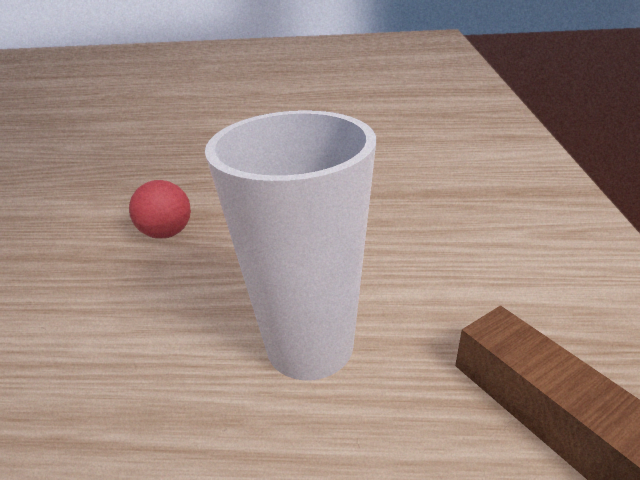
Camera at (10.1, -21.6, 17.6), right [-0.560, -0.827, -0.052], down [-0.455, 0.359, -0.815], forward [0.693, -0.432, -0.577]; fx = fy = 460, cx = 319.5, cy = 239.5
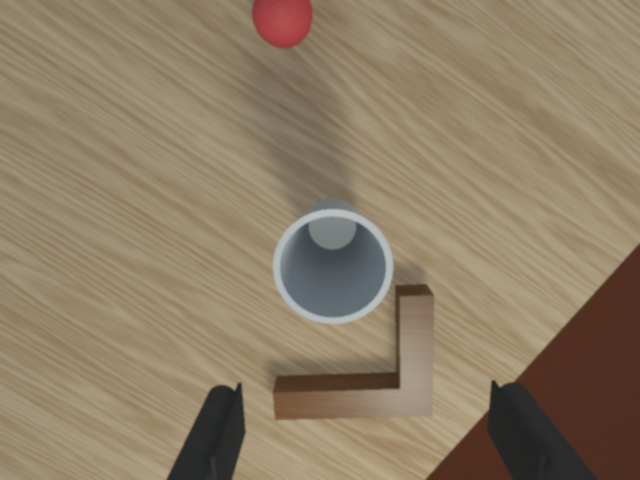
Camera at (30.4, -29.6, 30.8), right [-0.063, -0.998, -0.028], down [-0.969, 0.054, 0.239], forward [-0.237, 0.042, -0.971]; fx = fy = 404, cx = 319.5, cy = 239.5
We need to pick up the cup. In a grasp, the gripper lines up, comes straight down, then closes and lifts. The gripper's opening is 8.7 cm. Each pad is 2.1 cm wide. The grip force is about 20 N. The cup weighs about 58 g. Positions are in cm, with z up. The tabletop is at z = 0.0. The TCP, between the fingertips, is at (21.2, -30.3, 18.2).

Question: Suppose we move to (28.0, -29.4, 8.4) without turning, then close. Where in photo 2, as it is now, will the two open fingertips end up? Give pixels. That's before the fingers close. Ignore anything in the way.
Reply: (253, 188) and (410, 184)

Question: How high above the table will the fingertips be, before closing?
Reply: 8.4 cm

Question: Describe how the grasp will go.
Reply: It slips out as the fingers close.

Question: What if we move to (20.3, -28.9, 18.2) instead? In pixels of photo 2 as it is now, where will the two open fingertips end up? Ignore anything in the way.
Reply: (211, 429) and (451, 428)

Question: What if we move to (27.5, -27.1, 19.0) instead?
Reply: (114, 246) and (398, 240)

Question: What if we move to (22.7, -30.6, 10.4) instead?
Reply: (277, 289) and (440, 286)

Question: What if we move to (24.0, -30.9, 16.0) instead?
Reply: (265, 308) and (488, 305)
